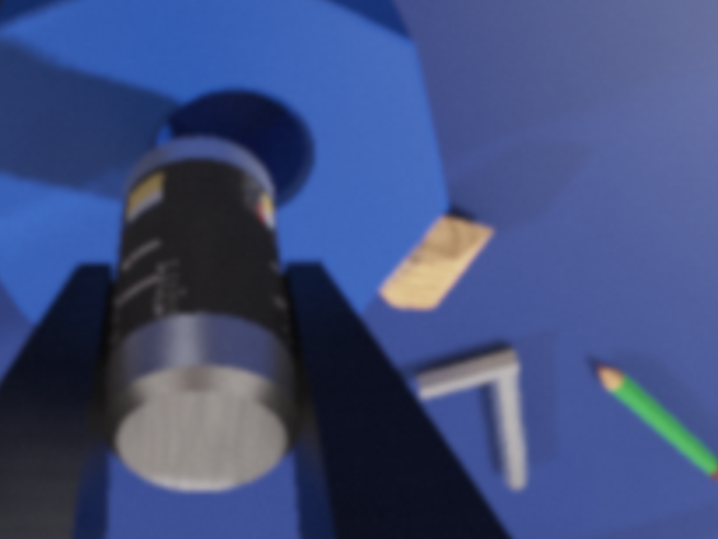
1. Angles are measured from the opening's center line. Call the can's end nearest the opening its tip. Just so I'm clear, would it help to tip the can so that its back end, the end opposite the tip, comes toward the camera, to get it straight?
No

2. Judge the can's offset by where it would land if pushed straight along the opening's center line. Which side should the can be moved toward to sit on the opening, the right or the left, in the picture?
right
